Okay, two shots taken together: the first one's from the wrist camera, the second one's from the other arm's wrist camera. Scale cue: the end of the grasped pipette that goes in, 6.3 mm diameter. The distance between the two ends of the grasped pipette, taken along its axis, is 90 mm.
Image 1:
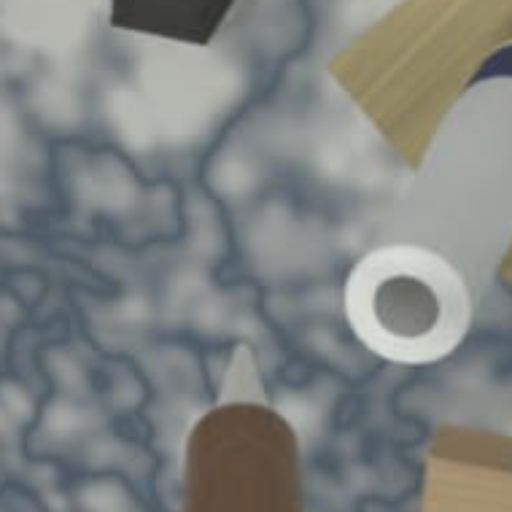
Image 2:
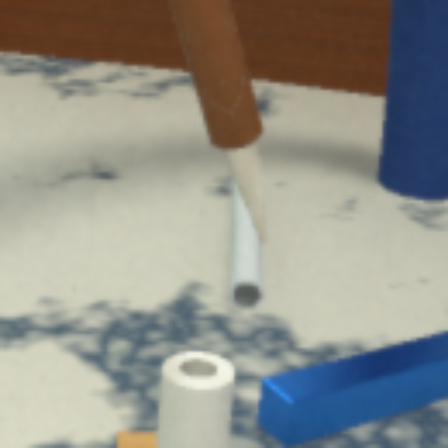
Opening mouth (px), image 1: (405, 306)
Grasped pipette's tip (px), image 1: (242, 349)
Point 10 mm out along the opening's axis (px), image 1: (382, 345)
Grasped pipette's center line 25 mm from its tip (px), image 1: (242, 485)
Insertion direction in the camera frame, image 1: [0.32, -0.35, 0.88]
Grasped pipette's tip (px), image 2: (265, 243)
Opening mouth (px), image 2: (198, 368)
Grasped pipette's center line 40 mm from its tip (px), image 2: (204, 18)
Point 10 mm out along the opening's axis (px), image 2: (202, 319)
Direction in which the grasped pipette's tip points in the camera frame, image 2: [0.31, 0.84, 0.44]
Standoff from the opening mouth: 28 mm
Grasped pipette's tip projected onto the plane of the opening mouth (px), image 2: (249, 386)
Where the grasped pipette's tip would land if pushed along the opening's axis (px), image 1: (326, 240)
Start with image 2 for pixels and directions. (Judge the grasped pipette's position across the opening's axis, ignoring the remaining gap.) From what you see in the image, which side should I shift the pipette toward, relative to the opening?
The left
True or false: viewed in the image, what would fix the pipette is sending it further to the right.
False
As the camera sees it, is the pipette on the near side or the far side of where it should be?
the near side
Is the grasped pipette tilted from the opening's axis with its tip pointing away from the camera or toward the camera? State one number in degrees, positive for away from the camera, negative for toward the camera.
5
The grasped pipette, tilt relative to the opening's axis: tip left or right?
Right
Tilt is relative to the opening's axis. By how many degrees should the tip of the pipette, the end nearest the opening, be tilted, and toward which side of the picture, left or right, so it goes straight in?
18° to the left
